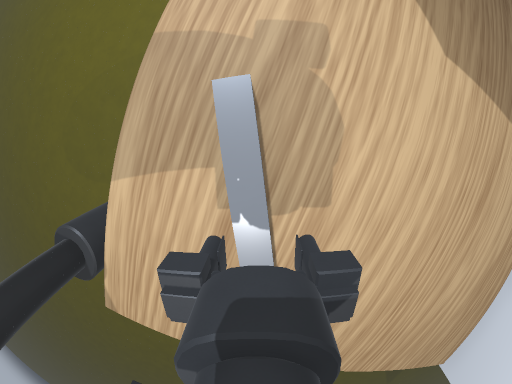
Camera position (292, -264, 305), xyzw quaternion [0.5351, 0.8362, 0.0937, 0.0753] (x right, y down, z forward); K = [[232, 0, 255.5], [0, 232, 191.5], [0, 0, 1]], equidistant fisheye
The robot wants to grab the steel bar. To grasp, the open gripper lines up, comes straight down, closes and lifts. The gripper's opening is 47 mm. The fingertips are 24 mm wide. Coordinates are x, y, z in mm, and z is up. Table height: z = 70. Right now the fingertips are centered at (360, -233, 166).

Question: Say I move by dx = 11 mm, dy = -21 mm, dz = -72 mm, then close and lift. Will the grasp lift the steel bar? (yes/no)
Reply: no

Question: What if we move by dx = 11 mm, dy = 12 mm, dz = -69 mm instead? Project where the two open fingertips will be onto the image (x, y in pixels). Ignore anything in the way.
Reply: (243, 231) and (291, 230)

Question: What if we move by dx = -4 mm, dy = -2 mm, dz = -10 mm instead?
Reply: (227, 239) and (293, 238)

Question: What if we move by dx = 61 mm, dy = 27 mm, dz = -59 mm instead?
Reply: (236, 280) and (282, 280)
